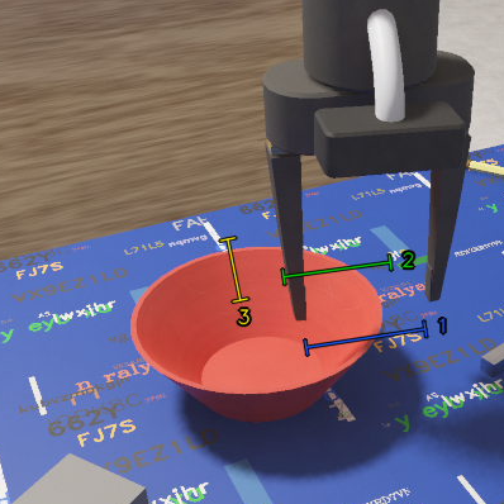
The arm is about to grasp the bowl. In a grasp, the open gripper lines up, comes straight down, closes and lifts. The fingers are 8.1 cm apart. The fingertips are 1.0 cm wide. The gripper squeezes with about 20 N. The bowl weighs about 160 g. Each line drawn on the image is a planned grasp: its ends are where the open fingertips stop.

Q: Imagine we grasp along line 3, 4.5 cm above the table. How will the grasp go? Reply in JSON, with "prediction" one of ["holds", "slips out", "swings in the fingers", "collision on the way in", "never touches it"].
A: {"prediction": "swings in the fingers"}
